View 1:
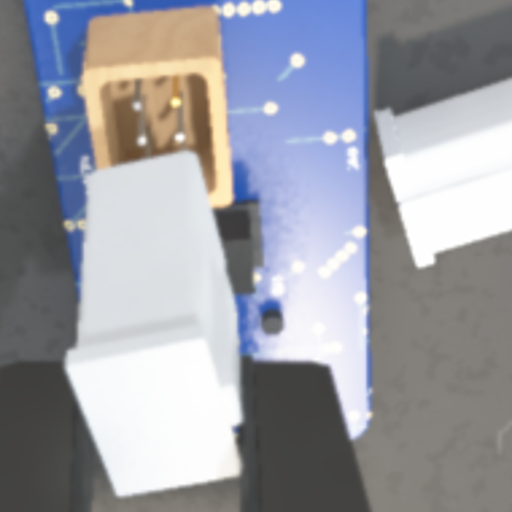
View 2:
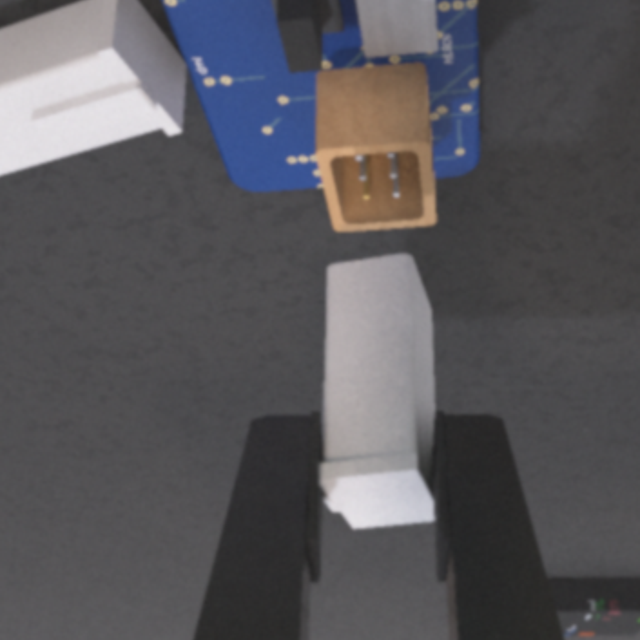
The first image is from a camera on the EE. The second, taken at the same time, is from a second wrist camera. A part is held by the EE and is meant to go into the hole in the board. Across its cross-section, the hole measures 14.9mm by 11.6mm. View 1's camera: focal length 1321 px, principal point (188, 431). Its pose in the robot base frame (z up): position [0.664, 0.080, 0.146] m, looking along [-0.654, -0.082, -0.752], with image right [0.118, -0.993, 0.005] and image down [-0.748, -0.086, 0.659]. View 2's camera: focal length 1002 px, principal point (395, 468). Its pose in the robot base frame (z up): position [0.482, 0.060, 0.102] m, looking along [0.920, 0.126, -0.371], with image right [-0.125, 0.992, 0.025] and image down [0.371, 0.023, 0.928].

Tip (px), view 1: (158, 218)
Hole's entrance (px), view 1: (159, 139)
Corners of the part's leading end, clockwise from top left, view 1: (85, 171), (195, 147), (226, 263), (124, 284)
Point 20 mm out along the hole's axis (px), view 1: (157, 240)
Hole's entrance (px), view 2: (378, 189)
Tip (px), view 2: (381, 289)
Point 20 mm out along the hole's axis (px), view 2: (381, 318)
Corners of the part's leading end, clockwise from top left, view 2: (325, 263), (410, 250), (432, 312), (354, 323)
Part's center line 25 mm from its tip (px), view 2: (382, 464)
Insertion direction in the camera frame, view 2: [-0.03, -0.93, 0.37]
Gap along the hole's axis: 15.8 mm
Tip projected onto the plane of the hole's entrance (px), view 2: (378, 188)
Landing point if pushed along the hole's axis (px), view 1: (160, 141)
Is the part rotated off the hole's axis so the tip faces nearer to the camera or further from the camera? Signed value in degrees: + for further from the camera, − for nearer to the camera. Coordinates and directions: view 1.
-2
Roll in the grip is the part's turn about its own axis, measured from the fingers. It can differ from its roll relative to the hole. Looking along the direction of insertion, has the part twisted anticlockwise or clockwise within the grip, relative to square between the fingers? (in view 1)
anticlockwise
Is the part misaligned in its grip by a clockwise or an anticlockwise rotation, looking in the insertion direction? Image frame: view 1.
Anticlockwise
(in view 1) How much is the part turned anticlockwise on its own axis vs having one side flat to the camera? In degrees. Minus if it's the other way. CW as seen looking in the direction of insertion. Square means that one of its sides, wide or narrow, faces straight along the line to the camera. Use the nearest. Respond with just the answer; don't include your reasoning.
14
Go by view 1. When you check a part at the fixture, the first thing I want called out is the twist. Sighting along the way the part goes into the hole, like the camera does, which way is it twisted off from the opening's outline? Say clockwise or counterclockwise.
counterclockwise
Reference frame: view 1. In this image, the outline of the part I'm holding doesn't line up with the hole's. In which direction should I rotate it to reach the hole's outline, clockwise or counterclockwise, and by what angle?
Clockwise, 8°.
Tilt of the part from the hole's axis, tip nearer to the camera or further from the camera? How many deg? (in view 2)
Further, 2°
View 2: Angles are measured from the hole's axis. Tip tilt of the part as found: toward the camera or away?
As found, the tip is tilted 2° away from the camera.
